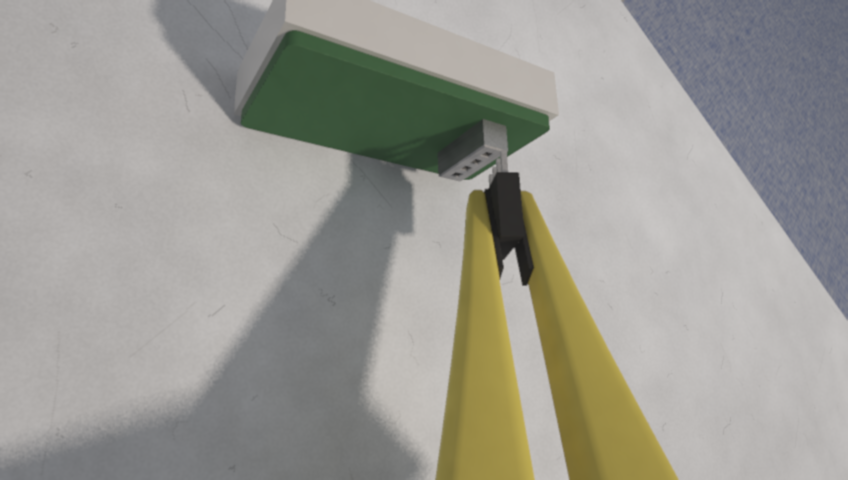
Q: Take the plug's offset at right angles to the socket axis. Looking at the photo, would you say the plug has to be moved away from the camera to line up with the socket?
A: Yes
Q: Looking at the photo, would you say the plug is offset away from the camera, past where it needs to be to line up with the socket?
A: No
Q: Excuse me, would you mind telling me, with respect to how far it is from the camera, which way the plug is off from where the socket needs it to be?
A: Too near the camera
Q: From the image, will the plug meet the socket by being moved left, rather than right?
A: Yes
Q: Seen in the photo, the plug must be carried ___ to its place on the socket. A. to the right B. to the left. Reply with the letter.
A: B
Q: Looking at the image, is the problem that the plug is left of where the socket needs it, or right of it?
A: It's right of it.
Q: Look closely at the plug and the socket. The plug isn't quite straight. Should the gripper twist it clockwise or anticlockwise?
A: clockwise
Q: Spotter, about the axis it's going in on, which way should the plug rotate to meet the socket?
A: Clockwise
